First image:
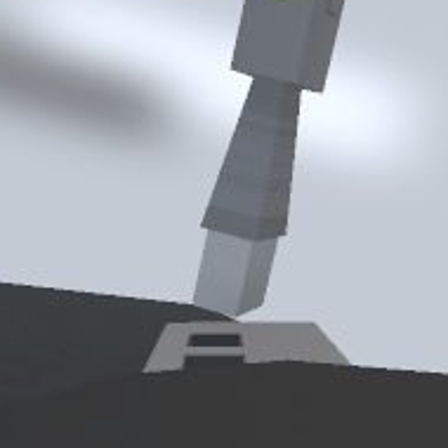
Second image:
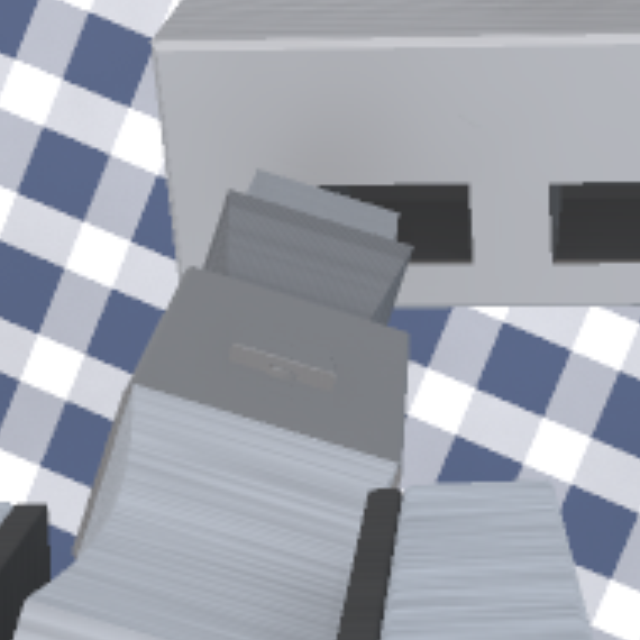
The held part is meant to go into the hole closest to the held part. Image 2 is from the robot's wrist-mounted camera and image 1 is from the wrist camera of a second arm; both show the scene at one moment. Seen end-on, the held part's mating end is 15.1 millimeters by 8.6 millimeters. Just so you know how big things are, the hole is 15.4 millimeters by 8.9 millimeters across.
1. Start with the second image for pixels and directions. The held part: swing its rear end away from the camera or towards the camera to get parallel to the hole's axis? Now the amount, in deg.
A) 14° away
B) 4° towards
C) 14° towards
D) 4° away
A
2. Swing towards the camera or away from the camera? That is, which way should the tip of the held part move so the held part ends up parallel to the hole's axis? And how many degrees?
towards, 14°
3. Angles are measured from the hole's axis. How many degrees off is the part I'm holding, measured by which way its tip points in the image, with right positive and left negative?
-2°
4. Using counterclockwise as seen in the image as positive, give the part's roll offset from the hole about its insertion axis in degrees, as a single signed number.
-21
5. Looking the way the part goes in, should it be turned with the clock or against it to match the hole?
Against it
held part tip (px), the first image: [228, 305]
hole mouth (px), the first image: [215, 339]
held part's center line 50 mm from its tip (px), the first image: [290, 29]
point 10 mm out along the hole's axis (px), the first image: [215, 283]
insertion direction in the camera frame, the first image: [0.00, 0.99, 0.11]
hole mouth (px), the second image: [396, 224]
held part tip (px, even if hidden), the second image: [316, 228]
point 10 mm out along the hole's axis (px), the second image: [382, 272]
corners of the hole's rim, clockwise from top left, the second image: [321, 187], [466, 186], [471, 261], [328, 262]
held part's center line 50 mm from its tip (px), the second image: [265, 411]
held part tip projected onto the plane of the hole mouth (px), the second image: [325, 204]
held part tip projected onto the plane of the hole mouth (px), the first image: [228, 333]
